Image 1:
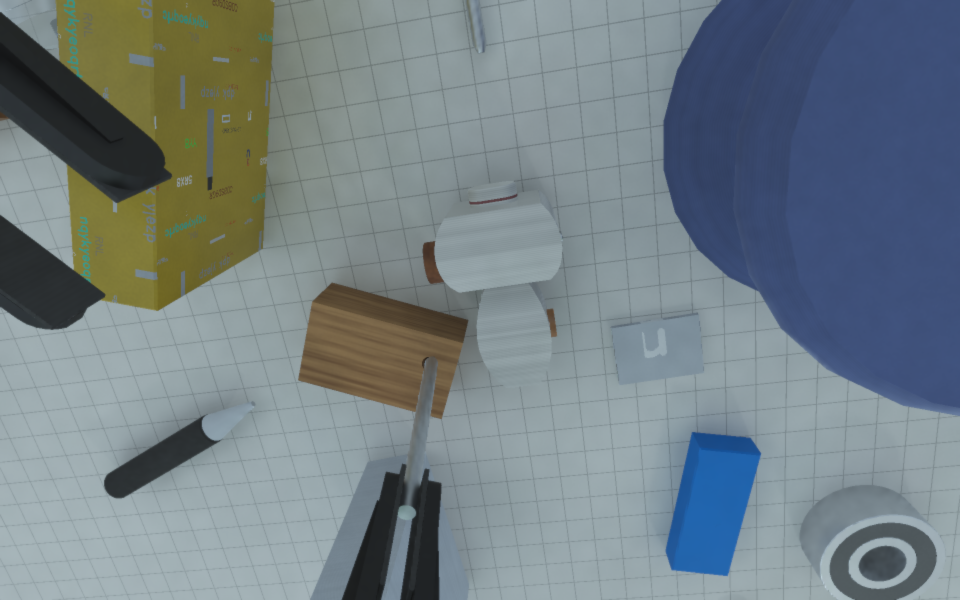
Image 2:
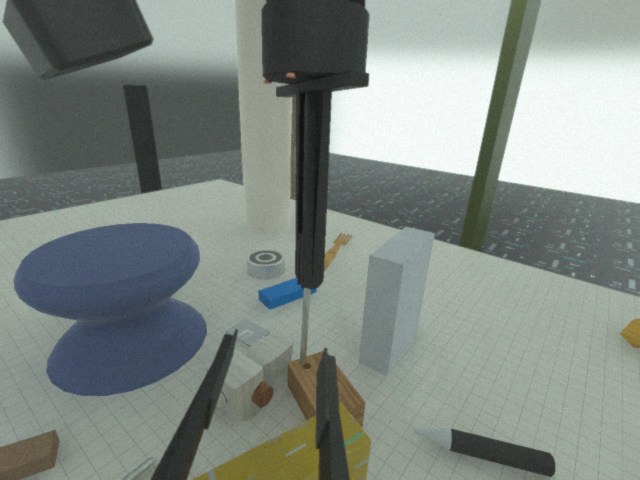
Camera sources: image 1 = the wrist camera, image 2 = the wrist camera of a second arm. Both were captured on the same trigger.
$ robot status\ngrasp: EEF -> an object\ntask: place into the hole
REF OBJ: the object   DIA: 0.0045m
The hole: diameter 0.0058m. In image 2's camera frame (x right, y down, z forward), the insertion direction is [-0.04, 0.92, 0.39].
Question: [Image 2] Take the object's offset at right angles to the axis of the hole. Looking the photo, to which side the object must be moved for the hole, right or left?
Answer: Right
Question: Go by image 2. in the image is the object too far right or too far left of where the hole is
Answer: too far left
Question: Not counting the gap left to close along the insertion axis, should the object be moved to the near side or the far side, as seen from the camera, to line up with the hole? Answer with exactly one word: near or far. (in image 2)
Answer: far
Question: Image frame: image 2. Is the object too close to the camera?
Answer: Yes.
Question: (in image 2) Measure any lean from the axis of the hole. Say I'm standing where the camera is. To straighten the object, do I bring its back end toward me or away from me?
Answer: Toward
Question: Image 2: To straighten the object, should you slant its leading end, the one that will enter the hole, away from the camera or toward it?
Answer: away
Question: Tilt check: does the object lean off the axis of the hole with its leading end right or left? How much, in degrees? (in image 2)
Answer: 2° left
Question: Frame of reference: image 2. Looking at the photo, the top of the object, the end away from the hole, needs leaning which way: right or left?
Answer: left
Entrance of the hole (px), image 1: [430, 364]
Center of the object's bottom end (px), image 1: [432, 359]
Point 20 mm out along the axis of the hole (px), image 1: [420, 391]
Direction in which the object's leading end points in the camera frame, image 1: [0.01, -0.41, 0.91]
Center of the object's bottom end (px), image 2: [302, 364]
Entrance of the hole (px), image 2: [306, 366]
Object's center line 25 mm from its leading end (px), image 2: [304, 334]
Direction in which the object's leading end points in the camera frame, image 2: [-0.07, 0.95, 0.30]
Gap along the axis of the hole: 2.2 mm
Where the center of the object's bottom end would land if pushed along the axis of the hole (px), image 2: [302, 367]
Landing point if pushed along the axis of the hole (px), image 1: [433, 356]
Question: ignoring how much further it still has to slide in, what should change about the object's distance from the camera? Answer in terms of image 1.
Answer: make it farther
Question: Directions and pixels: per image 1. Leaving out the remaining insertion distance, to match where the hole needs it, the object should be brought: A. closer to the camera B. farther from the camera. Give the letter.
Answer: B
